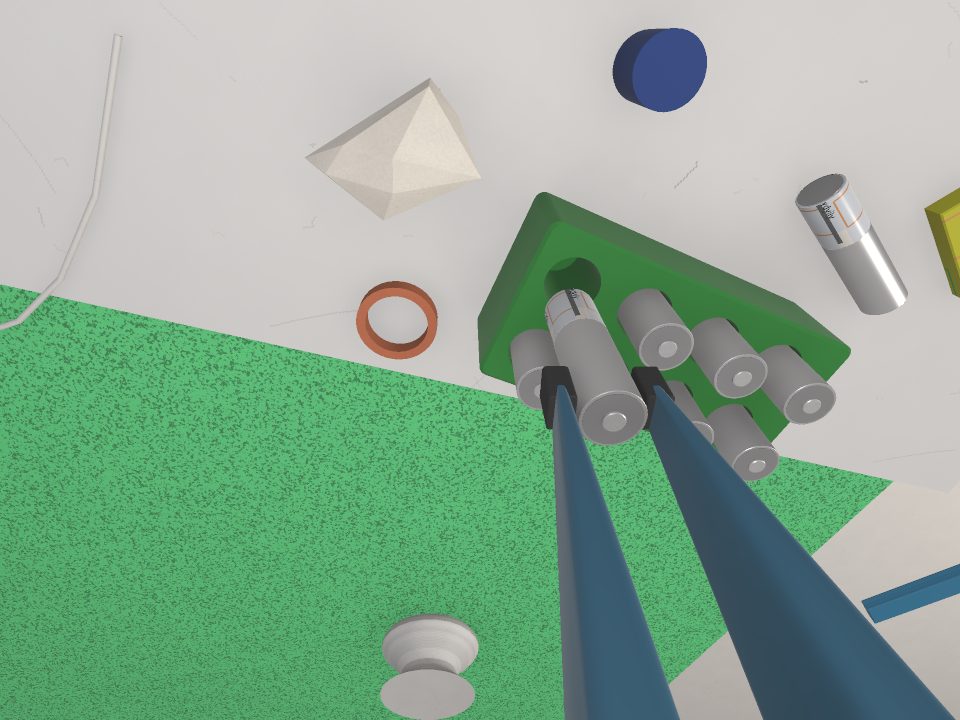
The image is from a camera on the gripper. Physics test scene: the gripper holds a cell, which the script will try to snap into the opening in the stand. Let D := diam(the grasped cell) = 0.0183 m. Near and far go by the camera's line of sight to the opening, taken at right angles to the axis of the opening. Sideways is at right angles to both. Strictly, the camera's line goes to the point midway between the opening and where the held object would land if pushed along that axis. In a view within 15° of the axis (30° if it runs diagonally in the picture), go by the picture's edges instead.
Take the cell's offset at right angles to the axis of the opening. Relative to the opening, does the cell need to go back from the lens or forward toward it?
Forward toward the lens, 8.5 mm.

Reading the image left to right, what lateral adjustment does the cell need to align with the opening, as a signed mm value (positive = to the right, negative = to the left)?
+4.6 mm

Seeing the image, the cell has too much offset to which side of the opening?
The left

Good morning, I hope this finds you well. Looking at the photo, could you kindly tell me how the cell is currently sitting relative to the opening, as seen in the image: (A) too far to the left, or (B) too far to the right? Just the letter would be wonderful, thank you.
A
